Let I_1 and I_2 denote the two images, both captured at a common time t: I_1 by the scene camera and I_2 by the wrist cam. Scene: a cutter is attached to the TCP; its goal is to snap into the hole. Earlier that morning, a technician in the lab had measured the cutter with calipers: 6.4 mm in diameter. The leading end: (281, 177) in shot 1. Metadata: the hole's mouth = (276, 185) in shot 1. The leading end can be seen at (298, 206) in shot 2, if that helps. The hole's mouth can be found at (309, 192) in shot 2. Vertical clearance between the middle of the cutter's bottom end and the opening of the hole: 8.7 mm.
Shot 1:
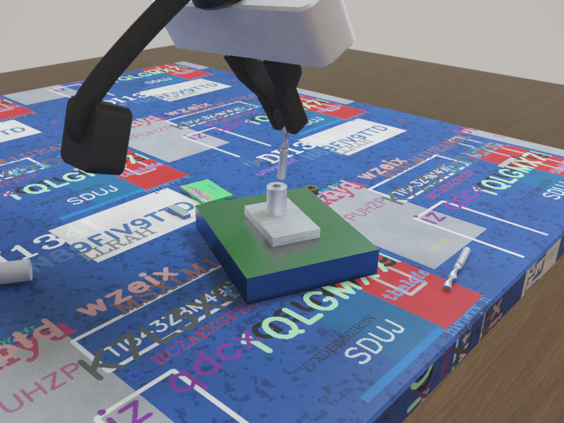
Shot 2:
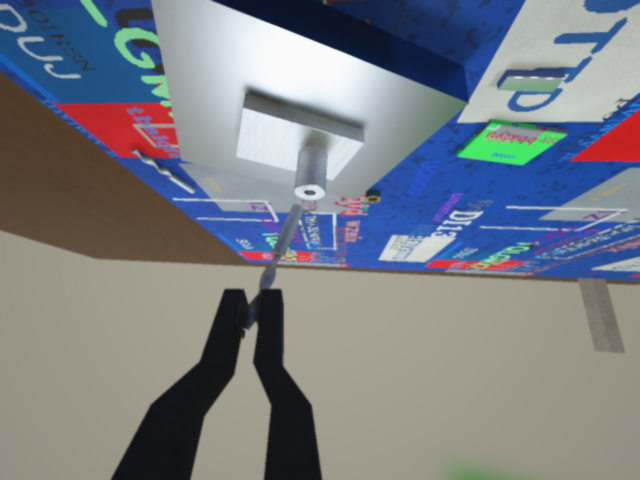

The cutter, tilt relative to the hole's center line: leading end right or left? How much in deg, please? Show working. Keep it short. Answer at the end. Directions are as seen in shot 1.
Leading end at (281, 177)
30 mm back along its center line: (284, 147)
If it were straight, that would be at (281, 141)
The difference has a component of 2.9 px right
At about 1.31 px/mm, that's 2.9 / 1.31 = 2.2 mm
Its rear end leans asin(2.2 / 30) = 4° that way, so its leading end points left
Final answer: Left, 4 deg
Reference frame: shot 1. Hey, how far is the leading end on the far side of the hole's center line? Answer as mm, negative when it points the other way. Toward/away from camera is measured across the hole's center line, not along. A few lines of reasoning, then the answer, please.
Shot 1: leading end at (281, 177), hole at (276, 185)
Shot 2: leading end at (298, 206), hole at (309, 192)
Let g be the gap along the axis, d the offset away from shot 1's camera, and s the offset to the right in shot 1
s ≈ 3.4 mm
In shot 1 it looks 6.3 mm out along the axis: 0.92 g + 0.4 d = 6.3
In shot 2 it looks -5.3 mm across the axis (right is positive): 0.76 d - 0.65 s = -5.3
Solving: g = 8.6 mm, d = -4.1 mm
Final answer: -4.1
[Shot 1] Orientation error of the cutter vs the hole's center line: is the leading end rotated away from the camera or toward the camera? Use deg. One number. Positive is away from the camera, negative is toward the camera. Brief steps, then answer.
If it were straight, the cutter would be seen about 67° from end-on
It's seen about 51° from end-on
Its rear end leans 67 - 51 = 16° toward the camera, so its leading end points away from the camera
Final answer: 16
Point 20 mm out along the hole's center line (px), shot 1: (277, 162)
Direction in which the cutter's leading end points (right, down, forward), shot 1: [-0.08, 0.73, 0.68]
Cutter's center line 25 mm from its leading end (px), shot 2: (280, 248)
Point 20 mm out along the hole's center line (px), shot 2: (307, 228)
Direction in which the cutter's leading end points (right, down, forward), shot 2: [0.32, -0.84, 0.43]
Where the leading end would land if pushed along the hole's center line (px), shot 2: (299, 191)
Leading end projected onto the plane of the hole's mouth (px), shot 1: (280, 187)
